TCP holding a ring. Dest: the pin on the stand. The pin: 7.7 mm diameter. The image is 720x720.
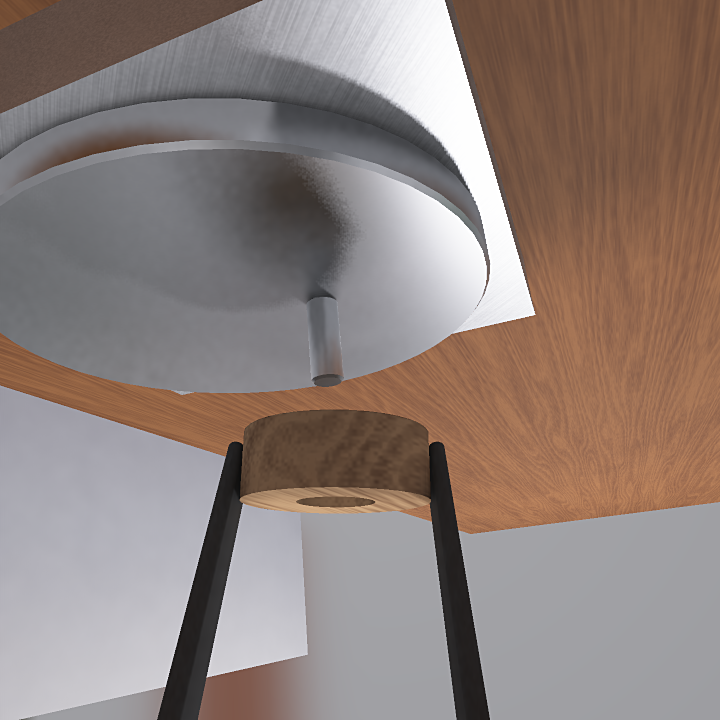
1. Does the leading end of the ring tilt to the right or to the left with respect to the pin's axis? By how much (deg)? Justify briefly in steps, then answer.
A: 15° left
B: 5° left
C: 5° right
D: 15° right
Leading end at (336, 434)
10 mm back along its center line: (336, 474)
If it were straight, that would be at (339, 474)
The difference has a component of 3.7 px to the left
At about 4.17 px/mm, that's 3.7 / 4.17 = 0.9 mm
Its tail end leans asin(0.9 / 10) = 5° that way, so its leading end points to the right
=> C
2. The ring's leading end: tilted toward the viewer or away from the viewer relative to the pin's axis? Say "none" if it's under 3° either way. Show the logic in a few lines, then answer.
Leading end at (336, 434)
10 mm back along its center line: (336, 474)
If it were straight, that would be at (339, 474)
The difference has a component of 0.2 px away from the viewer
At about 0.84 px/mm, that's 0.2 / 0.84 = 0.2 mm
Its tail end leans asin(0.2 / 10) = 1° that way, so its leading end points toward the viewer
=> none
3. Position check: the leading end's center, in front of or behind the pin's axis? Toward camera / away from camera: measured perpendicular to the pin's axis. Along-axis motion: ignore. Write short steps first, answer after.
Leading end at (336, 434), pin at (327, 382)
Gap along the axis ≈ 9.9 mm
Pushed straight on, it lands at (333, 395)
Its miss has a component of 14.1 px away from the viewer
Scale that way ≈ 1.34 px/mm
Offset = 14.1 / 1.34 = 10.5 mm
=> Behind
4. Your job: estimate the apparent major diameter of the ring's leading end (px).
183 px
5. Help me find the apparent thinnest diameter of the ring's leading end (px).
44 px
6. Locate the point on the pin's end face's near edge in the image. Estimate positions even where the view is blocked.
(327, 377)
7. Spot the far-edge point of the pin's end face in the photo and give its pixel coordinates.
(328, 386)
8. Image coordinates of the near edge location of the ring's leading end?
(335, 409)
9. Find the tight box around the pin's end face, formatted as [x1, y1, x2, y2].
[314, 377, 341, 386]
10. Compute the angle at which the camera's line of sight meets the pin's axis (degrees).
70°
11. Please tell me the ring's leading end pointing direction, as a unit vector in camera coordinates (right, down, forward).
[0.00, -0.94, 0.35]
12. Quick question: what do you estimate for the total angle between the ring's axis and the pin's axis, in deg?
5°
